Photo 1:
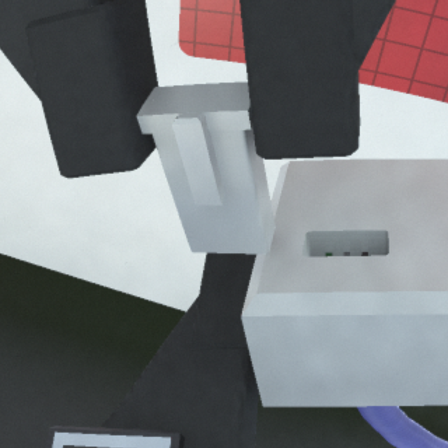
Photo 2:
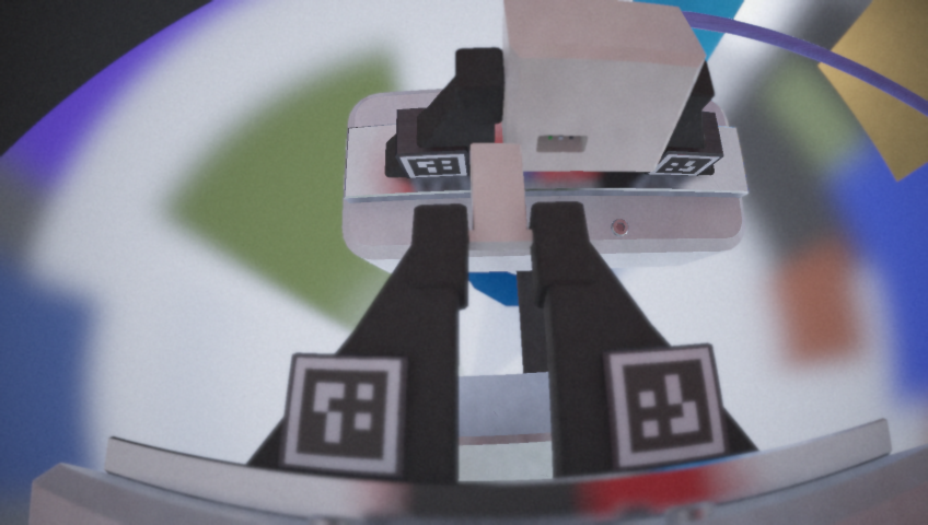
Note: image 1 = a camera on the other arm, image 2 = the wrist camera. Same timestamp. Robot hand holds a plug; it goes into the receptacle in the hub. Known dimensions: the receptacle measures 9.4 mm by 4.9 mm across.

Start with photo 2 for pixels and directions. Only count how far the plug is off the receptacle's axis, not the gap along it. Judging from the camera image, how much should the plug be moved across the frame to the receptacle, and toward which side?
12.4 mm toward the right
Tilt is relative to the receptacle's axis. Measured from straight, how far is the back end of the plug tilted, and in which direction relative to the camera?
10.7°, away from the camera
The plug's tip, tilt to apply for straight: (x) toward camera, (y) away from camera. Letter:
y
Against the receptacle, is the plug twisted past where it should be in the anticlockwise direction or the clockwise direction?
clockwise
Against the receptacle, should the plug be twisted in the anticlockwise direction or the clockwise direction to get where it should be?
anticlockwise
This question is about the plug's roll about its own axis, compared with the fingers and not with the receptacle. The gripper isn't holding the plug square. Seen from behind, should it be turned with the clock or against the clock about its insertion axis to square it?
It should be turned against the clock.
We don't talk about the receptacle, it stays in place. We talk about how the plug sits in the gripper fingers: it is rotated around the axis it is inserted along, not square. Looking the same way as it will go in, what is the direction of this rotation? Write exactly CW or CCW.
CW
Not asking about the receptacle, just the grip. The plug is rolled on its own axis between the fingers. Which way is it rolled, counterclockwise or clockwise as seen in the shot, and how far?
Clockwise, 4.2°
